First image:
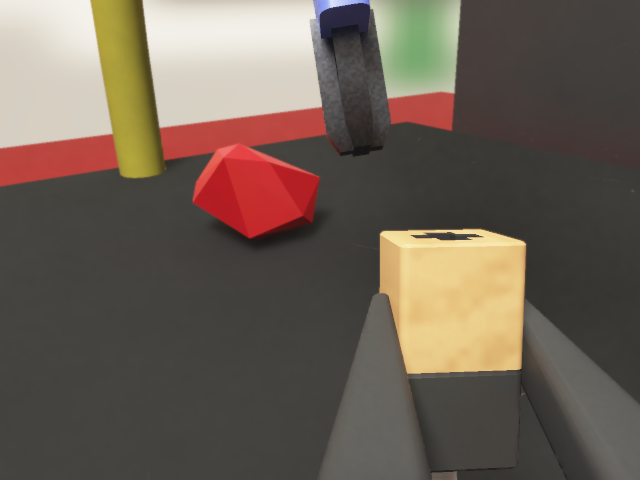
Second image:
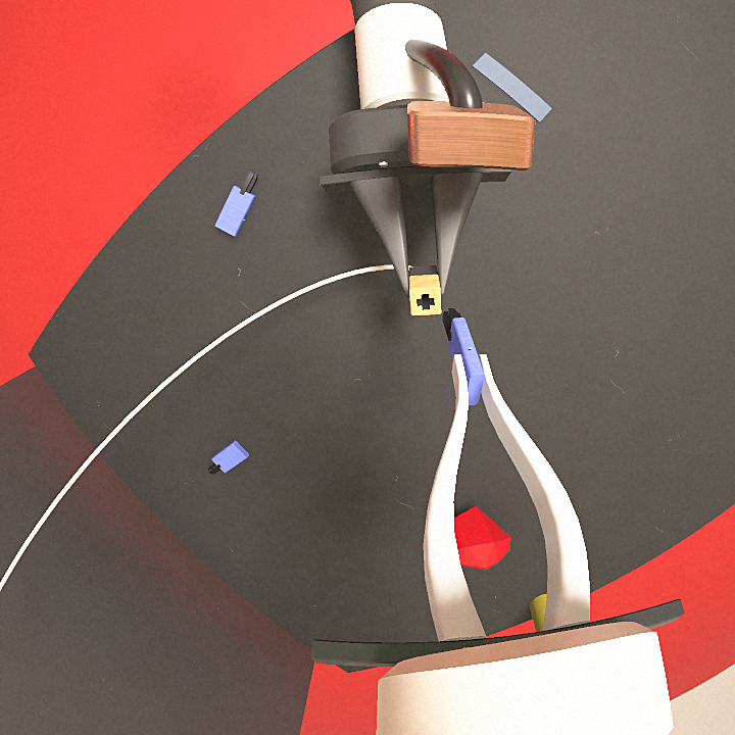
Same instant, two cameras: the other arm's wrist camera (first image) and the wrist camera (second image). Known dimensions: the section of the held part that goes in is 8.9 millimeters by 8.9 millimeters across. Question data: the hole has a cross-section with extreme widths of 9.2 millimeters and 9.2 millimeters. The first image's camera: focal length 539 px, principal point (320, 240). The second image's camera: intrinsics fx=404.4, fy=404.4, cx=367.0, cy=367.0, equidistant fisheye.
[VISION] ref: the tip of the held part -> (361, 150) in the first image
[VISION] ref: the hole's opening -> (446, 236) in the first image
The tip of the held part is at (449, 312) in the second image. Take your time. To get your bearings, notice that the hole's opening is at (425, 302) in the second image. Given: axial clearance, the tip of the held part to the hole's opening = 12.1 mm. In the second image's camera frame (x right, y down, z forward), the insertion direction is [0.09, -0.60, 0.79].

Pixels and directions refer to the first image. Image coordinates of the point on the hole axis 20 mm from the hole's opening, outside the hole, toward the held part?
(449, 92)

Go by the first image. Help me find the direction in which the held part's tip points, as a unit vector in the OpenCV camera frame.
[0.15, 0.99, -0.06]

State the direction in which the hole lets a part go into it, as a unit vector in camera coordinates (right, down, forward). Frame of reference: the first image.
[0.01, 0.99, 0.12]

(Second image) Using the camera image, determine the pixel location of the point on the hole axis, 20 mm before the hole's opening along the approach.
(427, 320)

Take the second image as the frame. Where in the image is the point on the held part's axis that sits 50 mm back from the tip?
(473, 387)

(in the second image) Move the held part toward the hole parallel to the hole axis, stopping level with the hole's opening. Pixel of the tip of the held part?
(447, 301)

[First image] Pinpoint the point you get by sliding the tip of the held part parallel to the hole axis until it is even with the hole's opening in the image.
(361, 237)

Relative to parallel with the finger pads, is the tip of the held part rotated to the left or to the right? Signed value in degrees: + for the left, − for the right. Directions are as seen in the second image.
5

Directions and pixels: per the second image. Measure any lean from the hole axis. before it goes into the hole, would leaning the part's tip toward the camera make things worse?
yes

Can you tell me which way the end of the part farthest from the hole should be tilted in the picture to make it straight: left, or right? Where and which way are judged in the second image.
Left

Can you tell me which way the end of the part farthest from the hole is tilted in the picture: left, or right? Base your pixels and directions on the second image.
Right

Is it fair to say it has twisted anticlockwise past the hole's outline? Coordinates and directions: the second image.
No

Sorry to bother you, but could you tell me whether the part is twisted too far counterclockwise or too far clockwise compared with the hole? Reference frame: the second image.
Clockwise
